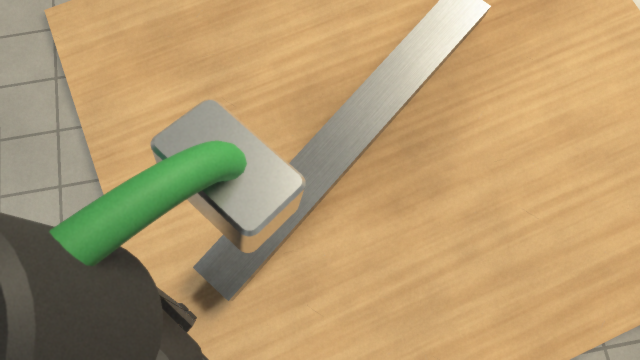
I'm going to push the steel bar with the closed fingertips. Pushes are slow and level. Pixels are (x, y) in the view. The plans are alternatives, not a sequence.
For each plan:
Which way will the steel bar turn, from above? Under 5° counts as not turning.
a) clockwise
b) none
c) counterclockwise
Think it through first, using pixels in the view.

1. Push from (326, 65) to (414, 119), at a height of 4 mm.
Center of mass: (352, 130)
Looking along the push, its line passes 32 mm left of the center of mass.
Pushing on the left turns it clockwise.
Answer: a

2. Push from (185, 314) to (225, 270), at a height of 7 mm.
Center of mass: (352, 130)
The line of the push goes through the center of mass.
That leaves almost no lever to turn it.
Answer: b

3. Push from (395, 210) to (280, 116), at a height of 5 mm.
Center of mass: (352, 130)
Looking along the push, its line passes 24 mm left of the center of mass.
Pushing on the left turns it clockwise.
Answer: a

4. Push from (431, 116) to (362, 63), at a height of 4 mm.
Center of mass: (352, 130)
Looking along the push, its line passes 44 mm right of the center of mass.
Pushing on the right turns it counterclockwise.
Answer: c

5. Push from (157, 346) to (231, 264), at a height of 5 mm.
Center of mass: (352, 130)
The line of the push goes through the center of mass.
That leaves almost no lever to turn it.
Answer: b
